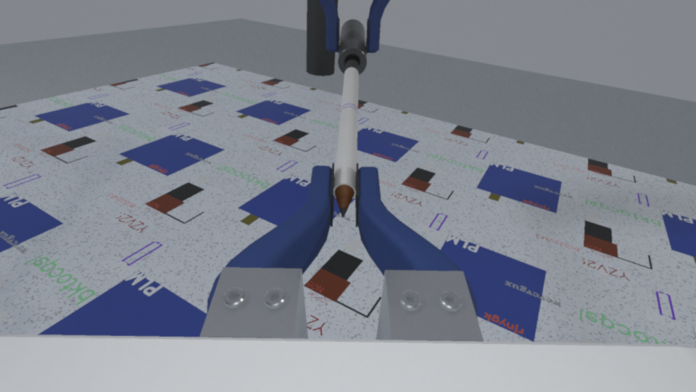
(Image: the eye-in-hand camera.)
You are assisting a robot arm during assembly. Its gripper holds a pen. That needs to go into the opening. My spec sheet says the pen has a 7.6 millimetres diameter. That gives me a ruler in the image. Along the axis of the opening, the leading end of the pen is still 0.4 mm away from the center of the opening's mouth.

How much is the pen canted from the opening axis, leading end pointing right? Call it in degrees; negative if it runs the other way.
1

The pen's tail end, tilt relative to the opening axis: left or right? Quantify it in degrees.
Left, 1°

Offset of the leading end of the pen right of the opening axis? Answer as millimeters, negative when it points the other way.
-0.2

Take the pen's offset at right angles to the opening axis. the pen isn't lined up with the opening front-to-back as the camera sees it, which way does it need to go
forward, toward the camera

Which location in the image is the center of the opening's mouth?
[352, 62]

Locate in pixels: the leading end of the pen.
[352, 65]

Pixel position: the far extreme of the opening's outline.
[352, 70]

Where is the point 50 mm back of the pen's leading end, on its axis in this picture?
[349, 105]

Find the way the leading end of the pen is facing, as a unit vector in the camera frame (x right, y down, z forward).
[0.03, -0.64, 0.77]

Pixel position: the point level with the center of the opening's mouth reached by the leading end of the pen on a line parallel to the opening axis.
[352, 65]

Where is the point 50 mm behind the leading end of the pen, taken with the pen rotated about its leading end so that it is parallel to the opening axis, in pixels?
[351, 105]

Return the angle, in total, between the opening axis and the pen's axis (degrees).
1°
